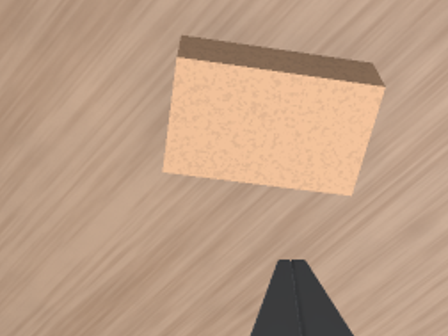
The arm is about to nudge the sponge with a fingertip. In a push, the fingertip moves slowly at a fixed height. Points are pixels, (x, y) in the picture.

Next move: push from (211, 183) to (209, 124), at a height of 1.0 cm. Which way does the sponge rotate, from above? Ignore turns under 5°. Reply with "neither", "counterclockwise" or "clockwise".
clockwise
